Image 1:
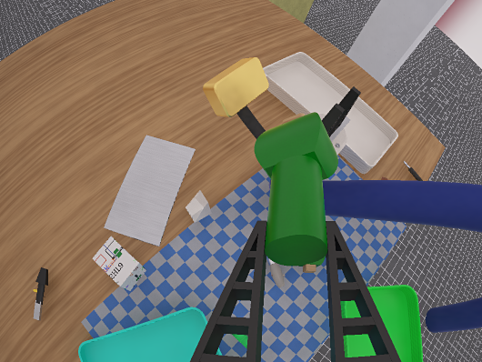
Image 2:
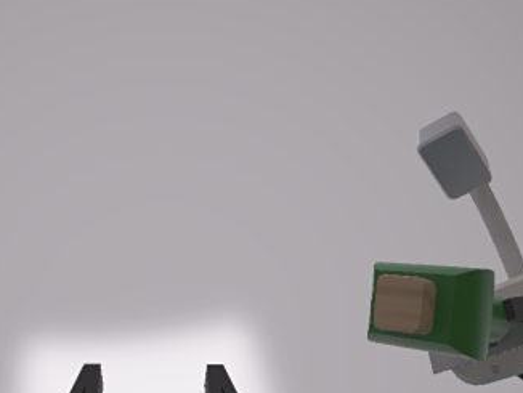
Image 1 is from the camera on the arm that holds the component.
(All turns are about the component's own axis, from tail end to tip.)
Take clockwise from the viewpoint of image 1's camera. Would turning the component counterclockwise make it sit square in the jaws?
No
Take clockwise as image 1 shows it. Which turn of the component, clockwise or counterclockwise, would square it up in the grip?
Clockwise
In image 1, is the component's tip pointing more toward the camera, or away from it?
Away
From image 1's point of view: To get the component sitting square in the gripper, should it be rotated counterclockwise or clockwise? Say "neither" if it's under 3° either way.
Clockwise
